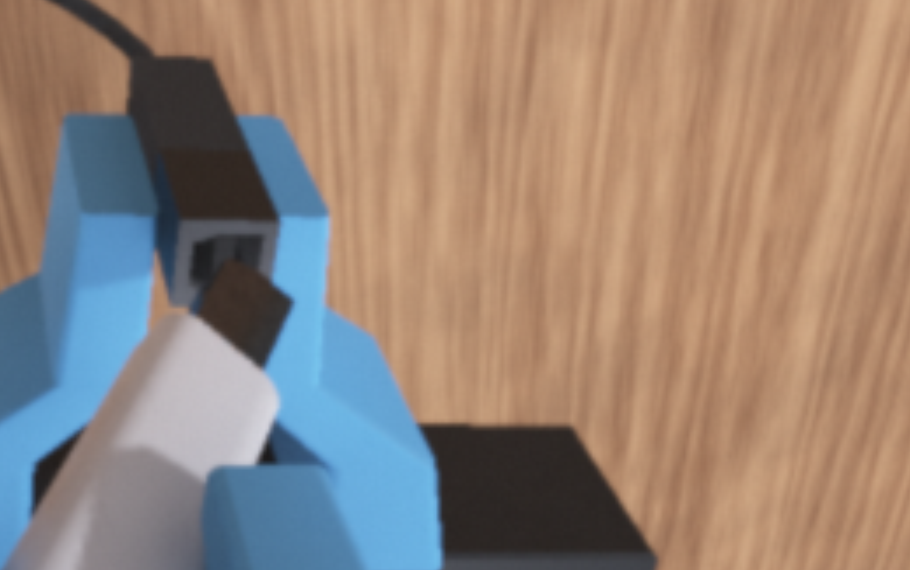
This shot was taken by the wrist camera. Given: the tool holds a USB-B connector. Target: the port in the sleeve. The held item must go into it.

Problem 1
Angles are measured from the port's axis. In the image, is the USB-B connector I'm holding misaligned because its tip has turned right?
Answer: Yes
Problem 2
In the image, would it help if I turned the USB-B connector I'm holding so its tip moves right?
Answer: No
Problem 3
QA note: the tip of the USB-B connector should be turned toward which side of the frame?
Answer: Left
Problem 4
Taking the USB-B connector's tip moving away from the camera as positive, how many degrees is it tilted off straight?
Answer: 12°
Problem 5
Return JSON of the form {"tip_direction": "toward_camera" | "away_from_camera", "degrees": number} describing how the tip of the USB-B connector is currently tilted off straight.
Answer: {"tip_direction": "away_from_camera", "degrees": 12}
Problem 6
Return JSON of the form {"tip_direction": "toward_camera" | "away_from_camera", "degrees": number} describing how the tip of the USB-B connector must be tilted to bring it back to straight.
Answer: {"tip_direction": "toward_camera", "degrees": 12}
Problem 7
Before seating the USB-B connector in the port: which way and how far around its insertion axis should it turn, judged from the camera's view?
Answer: counterclockwise 25°
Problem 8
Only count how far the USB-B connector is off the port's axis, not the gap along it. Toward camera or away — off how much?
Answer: 3.1 mm toward the camera.
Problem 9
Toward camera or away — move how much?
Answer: 3.1 mm away from the camera.
